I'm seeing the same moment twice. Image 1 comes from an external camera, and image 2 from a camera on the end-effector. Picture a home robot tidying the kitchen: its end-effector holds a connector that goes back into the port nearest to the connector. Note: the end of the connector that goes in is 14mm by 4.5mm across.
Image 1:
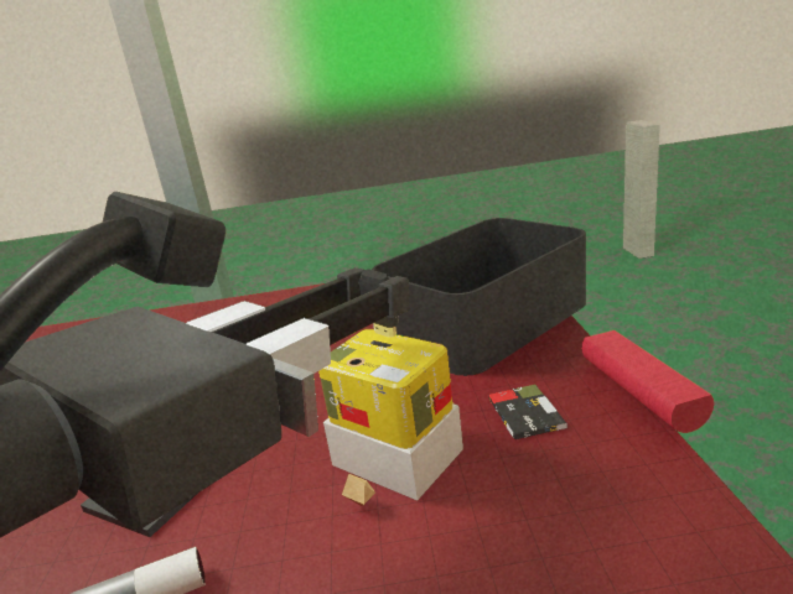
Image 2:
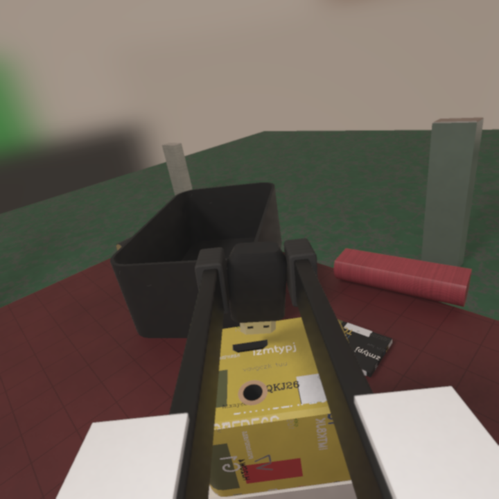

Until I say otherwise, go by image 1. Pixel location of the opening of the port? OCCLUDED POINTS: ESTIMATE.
[380, 344]

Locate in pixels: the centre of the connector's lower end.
[384, 333]

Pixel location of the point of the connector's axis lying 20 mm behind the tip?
[379, 305]

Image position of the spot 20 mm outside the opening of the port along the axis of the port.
[375, 313]

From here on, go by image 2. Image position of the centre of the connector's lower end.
[258, 329]

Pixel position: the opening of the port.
[250, 346]

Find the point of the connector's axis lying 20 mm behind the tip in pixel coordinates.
[257, 293]

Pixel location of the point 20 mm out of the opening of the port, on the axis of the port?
[242, 307]

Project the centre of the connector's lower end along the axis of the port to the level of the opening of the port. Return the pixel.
[260, 345]

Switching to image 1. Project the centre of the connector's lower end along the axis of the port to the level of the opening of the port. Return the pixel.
[386, 345]

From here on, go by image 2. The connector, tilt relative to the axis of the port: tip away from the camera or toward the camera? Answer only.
away

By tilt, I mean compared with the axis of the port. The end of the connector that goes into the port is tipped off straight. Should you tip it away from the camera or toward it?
toward

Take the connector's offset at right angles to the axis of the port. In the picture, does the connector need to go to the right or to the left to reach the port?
It needs to go to the left.

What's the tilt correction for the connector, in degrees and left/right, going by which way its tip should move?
6.0° right

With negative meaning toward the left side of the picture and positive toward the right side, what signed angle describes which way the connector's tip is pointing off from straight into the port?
-6.0°
